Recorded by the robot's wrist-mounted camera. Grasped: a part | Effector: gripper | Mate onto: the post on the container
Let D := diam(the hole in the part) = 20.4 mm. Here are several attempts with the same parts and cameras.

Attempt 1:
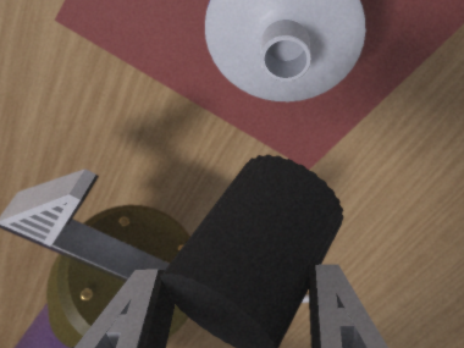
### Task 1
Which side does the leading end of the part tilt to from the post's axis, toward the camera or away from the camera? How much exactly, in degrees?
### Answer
10 deg toward
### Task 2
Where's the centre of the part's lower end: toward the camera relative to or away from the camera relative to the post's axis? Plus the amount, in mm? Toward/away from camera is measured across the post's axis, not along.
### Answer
3 mm toward
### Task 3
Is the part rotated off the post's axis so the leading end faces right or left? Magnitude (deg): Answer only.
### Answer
28 deg right

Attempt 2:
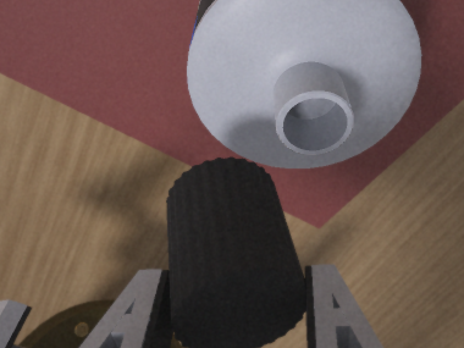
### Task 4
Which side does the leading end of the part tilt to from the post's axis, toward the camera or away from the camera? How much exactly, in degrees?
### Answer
0 deg
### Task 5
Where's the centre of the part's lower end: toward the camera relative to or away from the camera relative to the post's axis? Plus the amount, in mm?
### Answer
16 mm away
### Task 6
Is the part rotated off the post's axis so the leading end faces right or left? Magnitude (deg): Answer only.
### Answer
9 deg left
